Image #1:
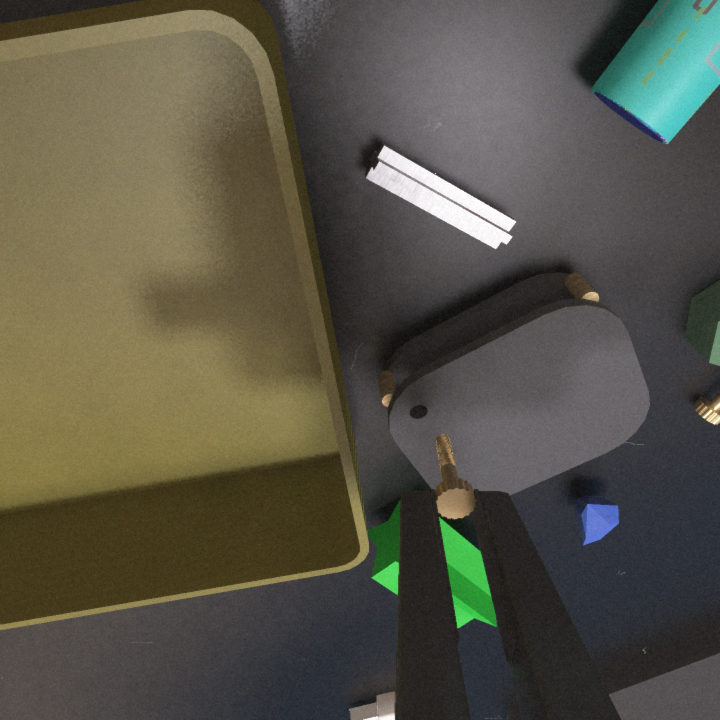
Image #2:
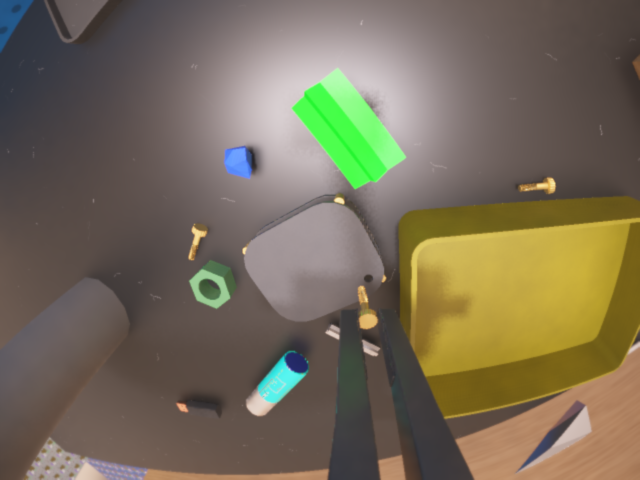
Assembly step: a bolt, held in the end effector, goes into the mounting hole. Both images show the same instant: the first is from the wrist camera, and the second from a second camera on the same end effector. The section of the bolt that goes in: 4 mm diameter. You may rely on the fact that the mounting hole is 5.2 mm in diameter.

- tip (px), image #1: (442, 439)
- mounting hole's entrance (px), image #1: (418, 411)
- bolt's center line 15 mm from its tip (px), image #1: (450, 477)
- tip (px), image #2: (361, 289)
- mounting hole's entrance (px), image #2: (368, 278)
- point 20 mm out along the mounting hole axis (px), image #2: (370, 298)
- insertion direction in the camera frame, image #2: [0.09, -0.38, 0.92]
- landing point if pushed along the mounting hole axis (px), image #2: (360, 278)
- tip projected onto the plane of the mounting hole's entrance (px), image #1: (433, 411)
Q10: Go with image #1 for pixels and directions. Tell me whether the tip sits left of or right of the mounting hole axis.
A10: right
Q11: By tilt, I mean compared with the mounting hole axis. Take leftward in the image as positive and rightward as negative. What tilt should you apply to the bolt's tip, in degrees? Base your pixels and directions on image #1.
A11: 4°
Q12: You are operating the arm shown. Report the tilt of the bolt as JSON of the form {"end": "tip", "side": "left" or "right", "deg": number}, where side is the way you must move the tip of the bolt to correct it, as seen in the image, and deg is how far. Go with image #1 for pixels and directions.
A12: {"end": "tip", "side": "left", "deg": 4}
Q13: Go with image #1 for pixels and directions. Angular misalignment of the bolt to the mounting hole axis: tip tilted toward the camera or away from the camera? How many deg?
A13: away, 8°
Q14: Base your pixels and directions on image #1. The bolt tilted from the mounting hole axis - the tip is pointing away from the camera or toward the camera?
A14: away
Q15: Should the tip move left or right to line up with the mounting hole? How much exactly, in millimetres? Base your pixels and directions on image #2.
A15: right, 4.2 mm
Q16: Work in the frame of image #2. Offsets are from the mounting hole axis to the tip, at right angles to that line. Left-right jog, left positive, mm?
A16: -4.2 mm
